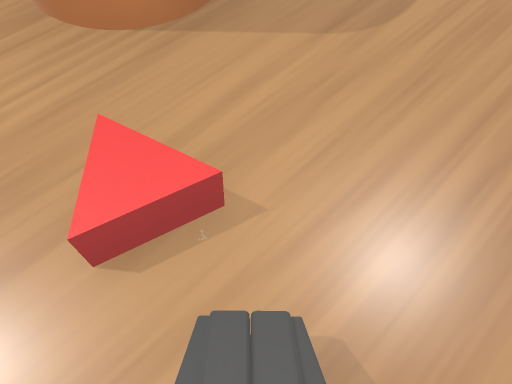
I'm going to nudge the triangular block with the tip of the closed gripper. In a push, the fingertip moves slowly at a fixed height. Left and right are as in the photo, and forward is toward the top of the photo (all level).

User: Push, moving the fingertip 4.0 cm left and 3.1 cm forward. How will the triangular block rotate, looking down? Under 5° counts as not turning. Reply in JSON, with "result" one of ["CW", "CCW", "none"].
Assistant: {"result": "CW"}
